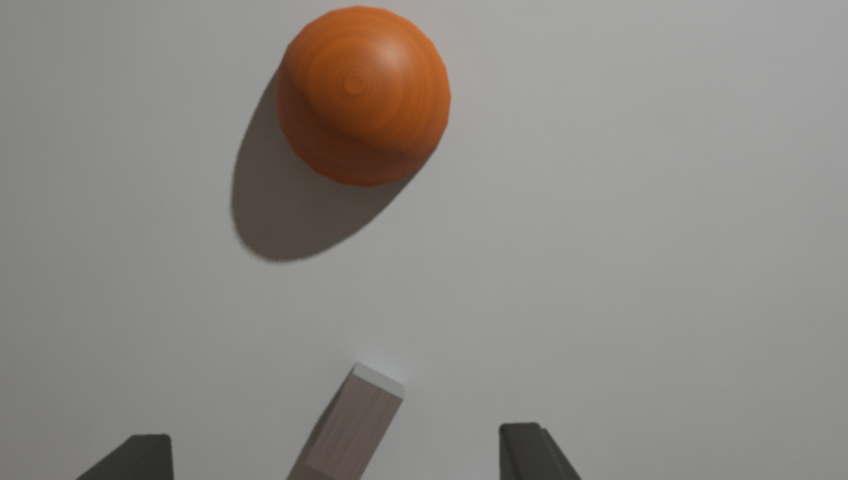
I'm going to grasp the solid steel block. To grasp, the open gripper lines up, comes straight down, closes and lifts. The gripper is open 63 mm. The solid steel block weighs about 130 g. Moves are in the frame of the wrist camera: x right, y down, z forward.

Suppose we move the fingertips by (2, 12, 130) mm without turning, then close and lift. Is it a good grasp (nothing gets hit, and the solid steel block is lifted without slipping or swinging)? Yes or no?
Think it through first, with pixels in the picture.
Open fingertips: (316, 375) and (463, 370)
Their height above the table: 8 mm
Way in: clear.
The fingers overlap it by 8 mm from their tips.
They meet a corner or a slope.
That's too steep for friction to hold.
Answer: No

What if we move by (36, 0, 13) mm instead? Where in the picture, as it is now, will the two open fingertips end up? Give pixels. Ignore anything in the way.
(368, 452) and (657, 443)
